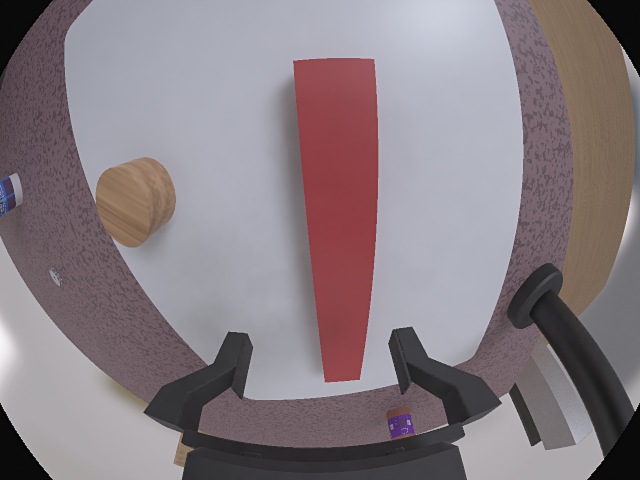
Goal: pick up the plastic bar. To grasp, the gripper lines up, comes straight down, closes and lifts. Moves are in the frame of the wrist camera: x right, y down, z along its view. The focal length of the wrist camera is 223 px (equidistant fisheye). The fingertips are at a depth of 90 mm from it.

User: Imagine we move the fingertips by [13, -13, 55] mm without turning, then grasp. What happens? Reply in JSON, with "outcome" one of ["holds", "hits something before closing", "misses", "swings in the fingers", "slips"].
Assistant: {"outcome": "holds"}
